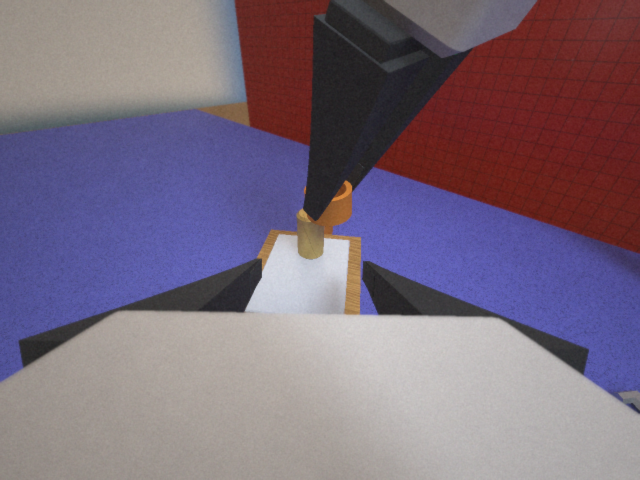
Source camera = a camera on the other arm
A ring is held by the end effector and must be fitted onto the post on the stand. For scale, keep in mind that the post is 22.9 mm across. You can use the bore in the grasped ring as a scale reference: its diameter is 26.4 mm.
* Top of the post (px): (310, 212)
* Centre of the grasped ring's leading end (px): (329, 212)
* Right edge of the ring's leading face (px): (351, 211)
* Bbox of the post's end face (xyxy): [298, 206, 322, 218]
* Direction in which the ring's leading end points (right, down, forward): [0.07, 0.76, 0.64]
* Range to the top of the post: 22.6 cm
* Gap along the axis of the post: 7.7 mm
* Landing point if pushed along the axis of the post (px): (328, 221)

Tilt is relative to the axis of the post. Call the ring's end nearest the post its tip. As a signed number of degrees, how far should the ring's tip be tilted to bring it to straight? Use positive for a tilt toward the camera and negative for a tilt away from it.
+4°

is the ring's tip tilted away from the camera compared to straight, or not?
yes

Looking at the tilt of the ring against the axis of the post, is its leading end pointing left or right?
Right

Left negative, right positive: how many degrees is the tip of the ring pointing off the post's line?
5°

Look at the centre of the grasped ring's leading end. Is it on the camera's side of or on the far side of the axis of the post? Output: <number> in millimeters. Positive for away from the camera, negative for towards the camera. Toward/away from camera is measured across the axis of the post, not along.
-13.3

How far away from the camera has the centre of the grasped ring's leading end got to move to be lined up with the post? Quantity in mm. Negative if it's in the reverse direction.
13.3
